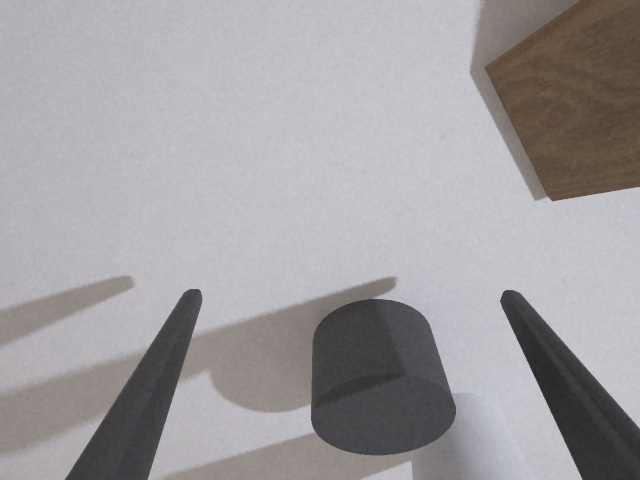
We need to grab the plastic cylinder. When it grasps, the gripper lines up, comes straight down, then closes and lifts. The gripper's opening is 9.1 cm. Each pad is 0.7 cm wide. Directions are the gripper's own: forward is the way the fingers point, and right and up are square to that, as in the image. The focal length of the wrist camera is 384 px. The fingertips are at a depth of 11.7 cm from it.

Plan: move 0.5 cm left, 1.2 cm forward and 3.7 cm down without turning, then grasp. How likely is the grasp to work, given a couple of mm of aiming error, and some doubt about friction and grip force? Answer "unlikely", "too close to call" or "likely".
too close to call
